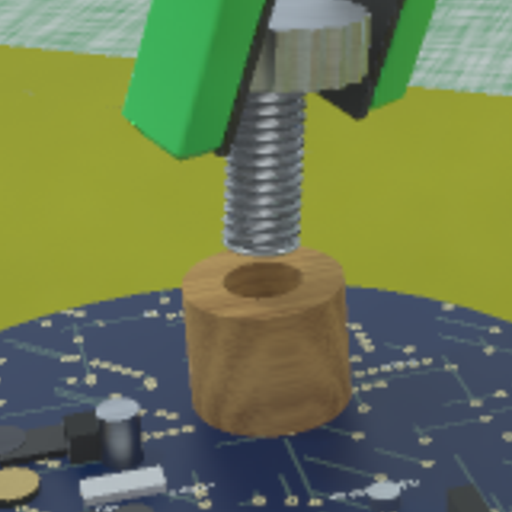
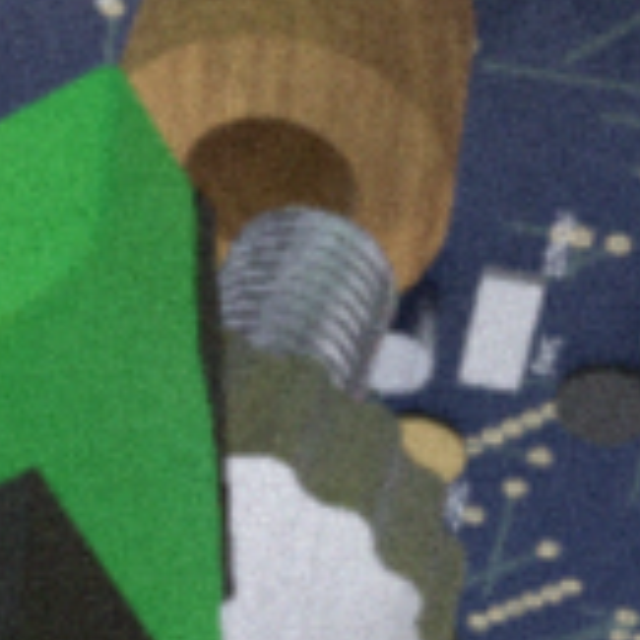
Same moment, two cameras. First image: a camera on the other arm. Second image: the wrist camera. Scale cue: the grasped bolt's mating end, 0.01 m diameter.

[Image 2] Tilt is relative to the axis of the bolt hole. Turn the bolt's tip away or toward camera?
toward
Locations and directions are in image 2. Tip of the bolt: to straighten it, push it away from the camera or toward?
Toward
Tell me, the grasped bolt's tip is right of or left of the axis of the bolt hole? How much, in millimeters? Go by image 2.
right, 3.4 mm
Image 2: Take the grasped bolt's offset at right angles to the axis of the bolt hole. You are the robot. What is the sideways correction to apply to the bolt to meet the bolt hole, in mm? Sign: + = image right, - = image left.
-3.4 mm
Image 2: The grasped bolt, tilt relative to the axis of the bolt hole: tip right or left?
right
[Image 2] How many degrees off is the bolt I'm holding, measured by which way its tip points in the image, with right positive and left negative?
6°
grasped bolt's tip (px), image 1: (260, 245)
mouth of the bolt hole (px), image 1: (262, 279)
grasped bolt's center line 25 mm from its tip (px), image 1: (269, 49)
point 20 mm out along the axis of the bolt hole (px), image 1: (251, 135)
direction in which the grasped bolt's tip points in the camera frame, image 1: [-0.03, 0.96, 0.28]
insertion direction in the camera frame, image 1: [0.08, 0.92, 0.39]
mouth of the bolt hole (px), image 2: (268, 189)
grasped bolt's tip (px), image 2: (310, 280)
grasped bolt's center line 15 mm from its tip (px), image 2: (247, 440)
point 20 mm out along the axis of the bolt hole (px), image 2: (209, 434)
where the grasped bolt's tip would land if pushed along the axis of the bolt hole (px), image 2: (326, 206)
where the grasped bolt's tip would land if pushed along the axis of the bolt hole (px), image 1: (264, 291)
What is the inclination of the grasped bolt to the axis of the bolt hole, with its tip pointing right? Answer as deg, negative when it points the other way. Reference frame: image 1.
-7
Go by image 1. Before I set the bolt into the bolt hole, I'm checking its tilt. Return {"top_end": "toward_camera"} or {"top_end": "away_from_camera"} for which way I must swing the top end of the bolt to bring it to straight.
{"top_end": "toward_camera"}
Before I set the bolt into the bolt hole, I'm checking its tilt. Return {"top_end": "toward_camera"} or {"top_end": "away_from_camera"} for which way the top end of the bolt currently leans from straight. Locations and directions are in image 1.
{"top_end": "away_from_camera"}
